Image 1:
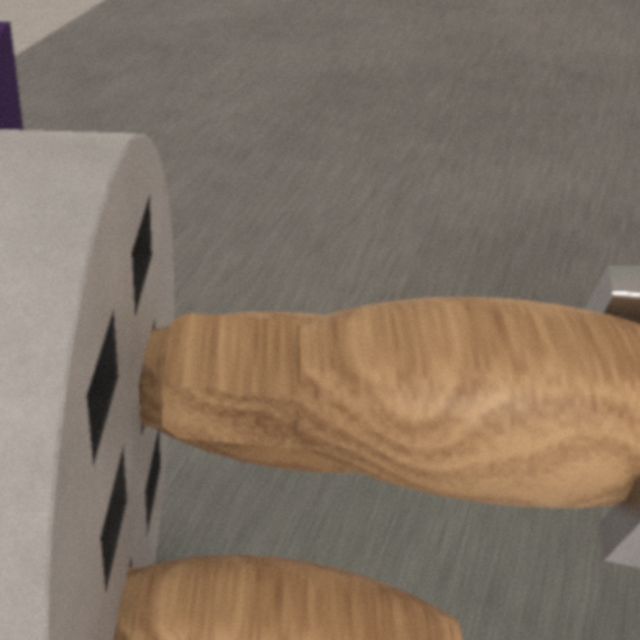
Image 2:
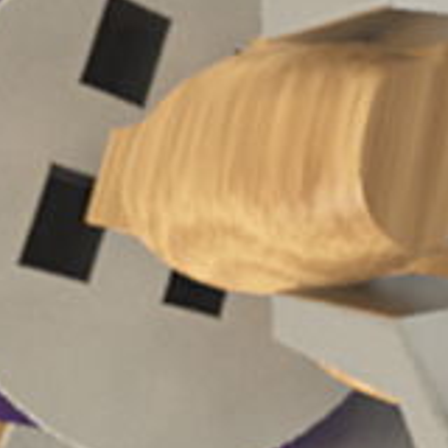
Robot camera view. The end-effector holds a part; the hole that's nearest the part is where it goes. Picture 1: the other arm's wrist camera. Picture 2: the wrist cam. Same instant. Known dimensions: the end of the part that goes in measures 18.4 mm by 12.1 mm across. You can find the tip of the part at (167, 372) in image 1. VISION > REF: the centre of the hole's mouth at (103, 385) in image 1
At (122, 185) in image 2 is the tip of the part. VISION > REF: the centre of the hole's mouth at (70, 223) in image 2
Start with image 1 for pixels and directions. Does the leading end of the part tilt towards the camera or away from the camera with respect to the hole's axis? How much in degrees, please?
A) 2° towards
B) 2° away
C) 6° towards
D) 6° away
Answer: A
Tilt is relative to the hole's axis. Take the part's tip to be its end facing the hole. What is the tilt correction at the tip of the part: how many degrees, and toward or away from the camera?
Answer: 2° away from the camera
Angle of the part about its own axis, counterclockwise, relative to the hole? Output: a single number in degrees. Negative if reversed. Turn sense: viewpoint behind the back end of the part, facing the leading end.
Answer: 2
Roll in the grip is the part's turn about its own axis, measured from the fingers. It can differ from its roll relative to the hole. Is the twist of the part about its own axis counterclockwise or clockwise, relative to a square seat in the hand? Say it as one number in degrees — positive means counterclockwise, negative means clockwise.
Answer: -19
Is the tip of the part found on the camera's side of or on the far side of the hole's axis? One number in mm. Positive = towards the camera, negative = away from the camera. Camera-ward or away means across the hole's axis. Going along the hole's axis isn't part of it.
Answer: -10.6
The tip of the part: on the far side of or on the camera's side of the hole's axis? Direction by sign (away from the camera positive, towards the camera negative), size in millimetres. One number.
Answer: 10.6
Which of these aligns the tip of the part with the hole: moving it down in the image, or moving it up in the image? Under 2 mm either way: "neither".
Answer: Down
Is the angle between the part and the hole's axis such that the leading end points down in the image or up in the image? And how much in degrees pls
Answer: Down, 1°
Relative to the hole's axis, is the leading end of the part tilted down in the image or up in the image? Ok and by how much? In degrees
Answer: Down, 1°
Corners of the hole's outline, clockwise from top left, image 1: (113, 312), (117, 376), (93, 463), (87, 395)
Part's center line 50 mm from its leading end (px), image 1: (471, 395)
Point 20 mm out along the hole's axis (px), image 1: (226, 396)
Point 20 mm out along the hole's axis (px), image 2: (103, 227)
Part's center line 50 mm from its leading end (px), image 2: (252, 171)
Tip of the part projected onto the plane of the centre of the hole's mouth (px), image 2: (106, 185)
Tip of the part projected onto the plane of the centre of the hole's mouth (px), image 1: (116, 368)
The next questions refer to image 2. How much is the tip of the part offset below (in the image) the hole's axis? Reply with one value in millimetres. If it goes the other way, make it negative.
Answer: -8.3
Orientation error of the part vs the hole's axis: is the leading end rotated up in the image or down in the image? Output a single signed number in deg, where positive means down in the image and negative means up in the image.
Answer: 2
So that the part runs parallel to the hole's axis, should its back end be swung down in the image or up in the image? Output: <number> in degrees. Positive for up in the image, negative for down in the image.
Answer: -2
